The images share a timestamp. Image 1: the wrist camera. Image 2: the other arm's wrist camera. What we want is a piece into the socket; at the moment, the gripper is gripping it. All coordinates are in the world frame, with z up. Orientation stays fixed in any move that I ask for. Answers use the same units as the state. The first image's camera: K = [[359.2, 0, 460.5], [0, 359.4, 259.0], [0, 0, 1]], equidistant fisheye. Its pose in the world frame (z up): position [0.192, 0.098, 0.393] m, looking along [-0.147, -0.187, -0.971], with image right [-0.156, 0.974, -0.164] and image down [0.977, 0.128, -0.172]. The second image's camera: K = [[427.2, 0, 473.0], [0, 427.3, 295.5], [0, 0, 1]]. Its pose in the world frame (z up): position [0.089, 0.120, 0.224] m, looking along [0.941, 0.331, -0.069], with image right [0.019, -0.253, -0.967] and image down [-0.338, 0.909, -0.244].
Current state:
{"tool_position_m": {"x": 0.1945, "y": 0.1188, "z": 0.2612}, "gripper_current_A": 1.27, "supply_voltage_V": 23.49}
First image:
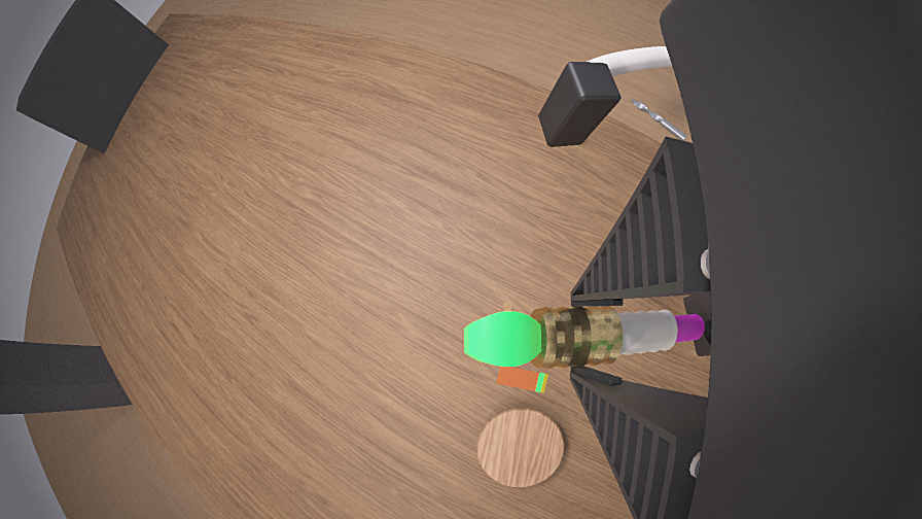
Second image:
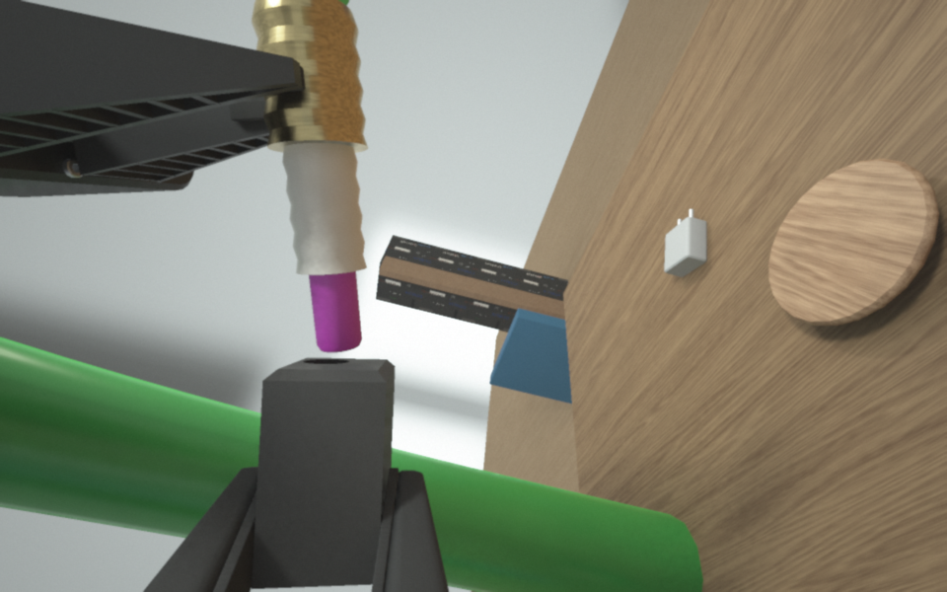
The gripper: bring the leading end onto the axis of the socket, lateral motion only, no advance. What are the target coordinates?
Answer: {"x": 0.1982, "y": 0.1213, "z": 0.2654}
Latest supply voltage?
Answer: 23.49 V
